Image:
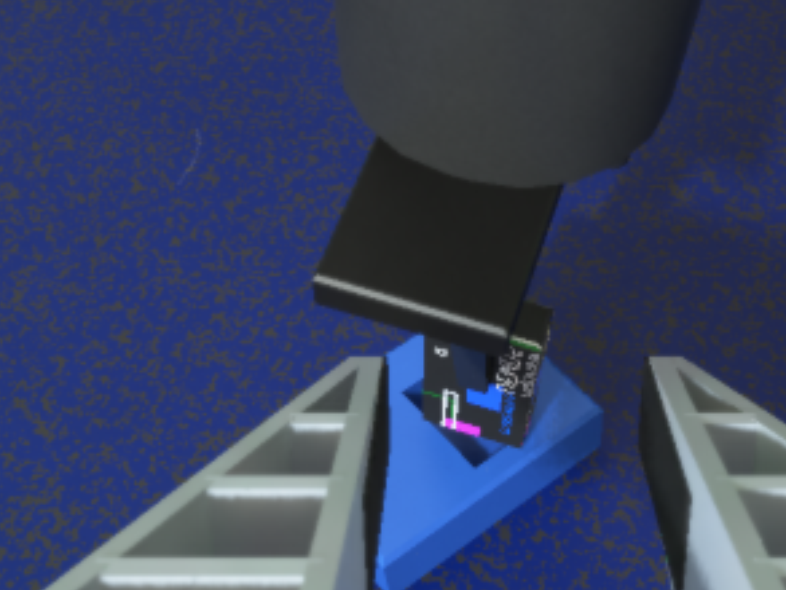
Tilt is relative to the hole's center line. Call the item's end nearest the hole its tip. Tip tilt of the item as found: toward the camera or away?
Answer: As found, the tip is tilted 7.8° away from the camera.

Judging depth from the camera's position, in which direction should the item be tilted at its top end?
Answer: Away from the camera's position

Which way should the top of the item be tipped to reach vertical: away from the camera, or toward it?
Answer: away

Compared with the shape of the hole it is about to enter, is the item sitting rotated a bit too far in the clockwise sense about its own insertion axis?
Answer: No

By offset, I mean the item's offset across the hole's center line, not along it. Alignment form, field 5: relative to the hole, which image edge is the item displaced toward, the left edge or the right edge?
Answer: Right edge

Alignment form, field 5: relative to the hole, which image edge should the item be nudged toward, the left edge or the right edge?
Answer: Left edge

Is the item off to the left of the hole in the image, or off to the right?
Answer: It's off to the right.

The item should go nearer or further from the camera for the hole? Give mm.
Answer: Further, 2.6 mm.

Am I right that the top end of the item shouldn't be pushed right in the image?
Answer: Yes

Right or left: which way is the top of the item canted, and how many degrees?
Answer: Right, 4.9 degrees

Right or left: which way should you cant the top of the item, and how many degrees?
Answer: Left, 4.9 degrees
